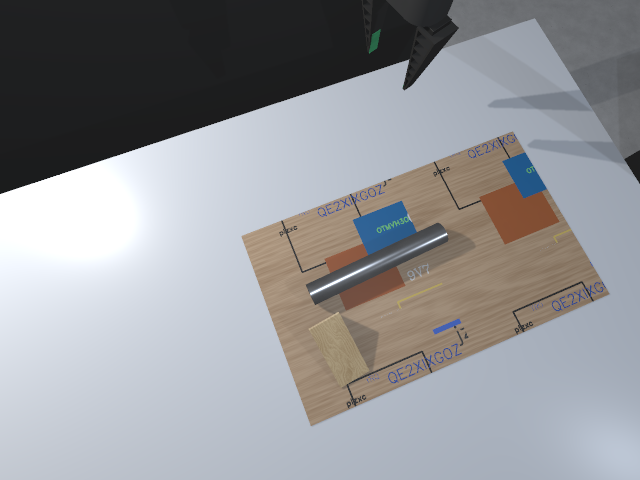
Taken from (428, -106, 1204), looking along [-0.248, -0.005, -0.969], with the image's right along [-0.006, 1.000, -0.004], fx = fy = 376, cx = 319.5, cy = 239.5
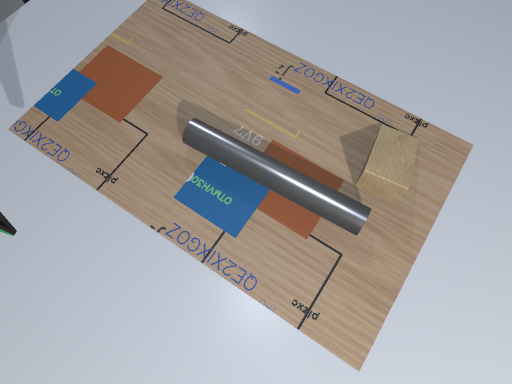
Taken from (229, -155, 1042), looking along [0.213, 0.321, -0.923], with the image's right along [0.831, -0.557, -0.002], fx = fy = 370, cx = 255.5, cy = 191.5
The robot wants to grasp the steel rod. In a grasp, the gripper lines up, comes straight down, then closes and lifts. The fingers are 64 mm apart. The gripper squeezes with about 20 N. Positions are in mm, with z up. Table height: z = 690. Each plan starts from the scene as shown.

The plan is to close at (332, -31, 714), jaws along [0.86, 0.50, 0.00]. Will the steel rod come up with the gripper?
No.

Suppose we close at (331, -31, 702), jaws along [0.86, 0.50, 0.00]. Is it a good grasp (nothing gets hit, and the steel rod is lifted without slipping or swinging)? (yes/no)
yes
